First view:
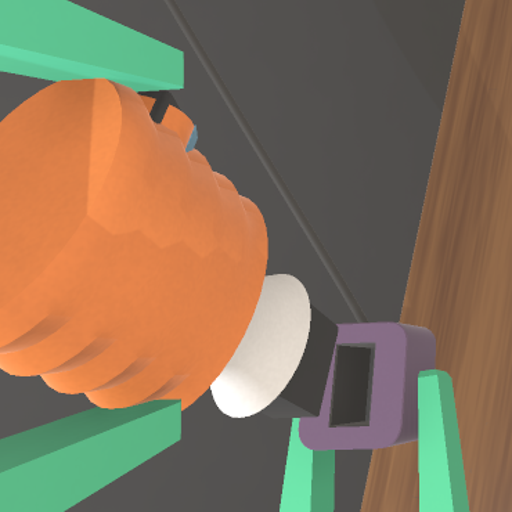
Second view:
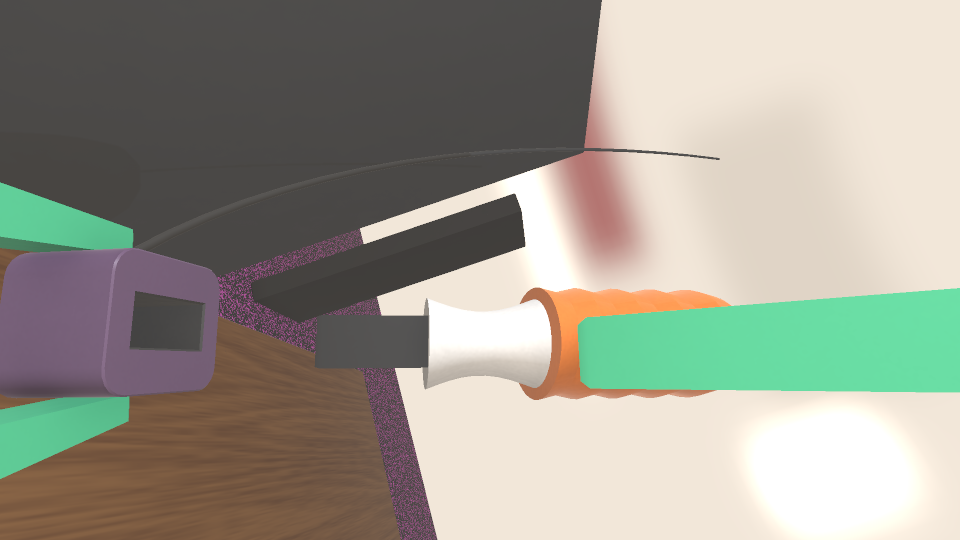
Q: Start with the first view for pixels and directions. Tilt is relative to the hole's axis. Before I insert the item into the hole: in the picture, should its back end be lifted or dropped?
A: Dropped
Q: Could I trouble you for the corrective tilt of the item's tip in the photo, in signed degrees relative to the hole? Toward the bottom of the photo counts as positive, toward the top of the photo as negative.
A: -16°
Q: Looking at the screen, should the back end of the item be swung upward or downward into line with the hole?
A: downward
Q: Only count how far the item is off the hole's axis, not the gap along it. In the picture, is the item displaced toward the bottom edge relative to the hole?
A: No
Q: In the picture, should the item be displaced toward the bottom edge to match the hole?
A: Yes
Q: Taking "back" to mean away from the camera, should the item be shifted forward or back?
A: back
